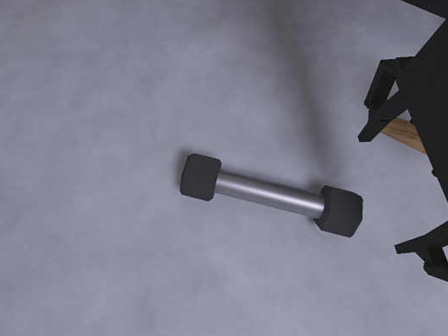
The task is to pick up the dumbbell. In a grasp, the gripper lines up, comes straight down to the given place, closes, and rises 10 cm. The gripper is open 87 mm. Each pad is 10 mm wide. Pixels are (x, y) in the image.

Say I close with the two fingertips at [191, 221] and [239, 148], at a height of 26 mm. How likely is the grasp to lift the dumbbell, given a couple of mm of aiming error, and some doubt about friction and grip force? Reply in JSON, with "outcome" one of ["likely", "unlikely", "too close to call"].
{"outcome": "unlikely"}
